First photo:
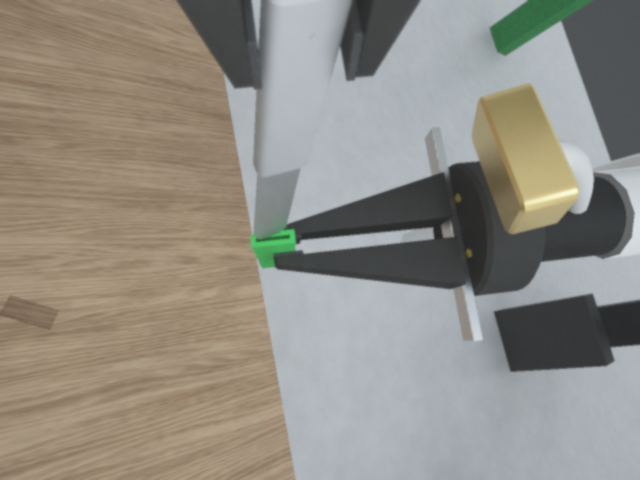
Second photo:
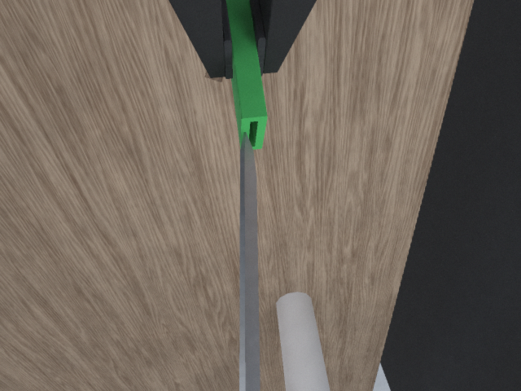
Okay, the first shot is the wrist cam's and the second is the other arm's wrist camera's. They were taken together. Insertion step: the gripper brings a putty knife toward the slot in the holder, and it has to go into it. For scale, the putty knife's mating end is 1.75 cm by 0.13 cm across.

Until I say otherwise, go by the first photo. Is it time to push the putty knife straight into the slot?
No. Tilt the putty knife's rear end 7° left and 8° toward the bottom of the picture, pivoting on its tip. Twist it 13° clockwise, as seen from its rear end. Move the putty knife 2.0 mm right and 1.0 mm toward the bottom of the picture. Then slide it straight in.

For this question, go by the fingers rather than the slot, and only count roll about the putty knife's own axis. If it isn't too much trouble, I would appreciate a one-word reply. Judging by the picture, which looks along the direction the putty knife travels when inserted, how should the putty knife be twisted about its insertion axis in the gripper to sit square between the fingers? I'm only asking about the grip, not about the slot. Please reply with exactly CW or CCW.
CW
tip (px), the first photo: (269, 236)
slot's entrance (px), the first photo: (272, 238)
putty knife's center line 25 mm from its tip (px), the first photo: (272, 217)
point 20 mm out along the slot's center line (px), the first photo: (270, 229)
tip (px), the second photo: (248, 141)
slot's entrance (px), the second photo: (252, 135)
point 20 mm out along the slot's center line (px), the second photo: (261, 198)
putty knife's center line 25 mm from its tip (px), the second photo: (249, 218)
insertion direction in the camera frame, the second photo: [-0.14, -0.96, 0.25]
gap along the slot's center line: 1.0 mm
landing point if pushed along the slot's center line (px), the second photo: (248, 138)
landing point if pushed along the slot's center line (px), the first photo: (269, 236)

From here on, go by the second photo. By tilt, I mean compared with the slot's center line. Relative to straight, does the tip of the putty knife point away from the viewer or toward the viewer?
away

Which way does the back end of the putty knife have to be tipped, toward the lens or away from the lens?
Away from the lens

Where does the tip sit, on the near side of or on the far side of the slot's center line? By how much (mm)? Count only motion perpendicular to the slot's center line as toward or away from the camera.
far side, 1.7 mm

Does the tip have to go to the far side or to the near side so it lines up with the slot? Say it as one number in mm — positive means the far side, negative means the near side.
-1.7
